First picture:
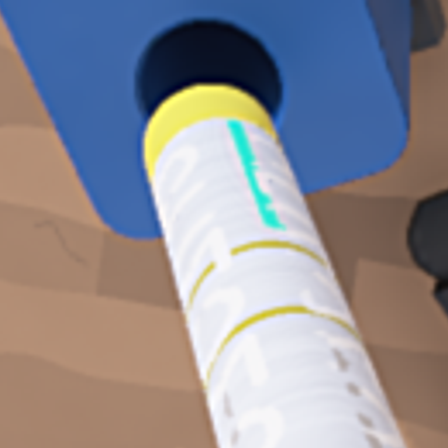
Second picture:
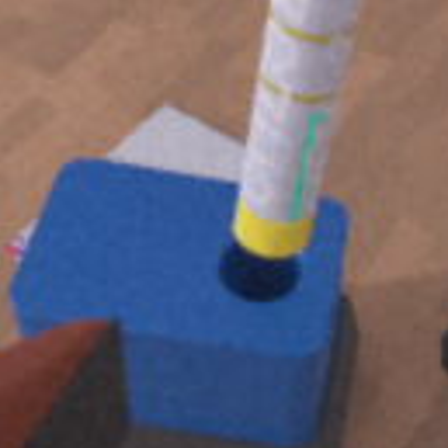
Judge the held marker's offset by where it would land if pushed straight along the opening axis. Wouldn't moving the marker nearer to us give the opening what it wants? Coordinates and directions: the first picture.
Yes

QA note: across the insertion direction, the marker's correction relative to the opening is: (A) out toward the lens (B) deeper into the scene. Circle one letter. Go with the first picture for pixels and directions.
A

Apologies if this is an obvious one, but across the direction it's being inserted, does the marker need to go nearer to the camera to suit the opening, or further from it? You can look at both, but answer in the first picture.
nearer

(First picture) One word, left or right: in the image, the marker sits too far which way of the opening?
right

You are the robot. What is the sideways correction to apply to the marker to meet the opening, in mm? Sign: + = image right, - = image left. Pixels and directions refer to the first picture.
-1 mm

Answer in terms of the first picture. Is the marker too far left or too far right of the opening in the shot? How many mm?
Right, 1 mm

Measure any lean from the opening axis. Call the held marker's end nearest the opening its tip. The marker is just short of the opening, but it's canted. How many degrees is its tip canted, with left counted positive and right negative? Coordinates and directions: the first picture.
+13°
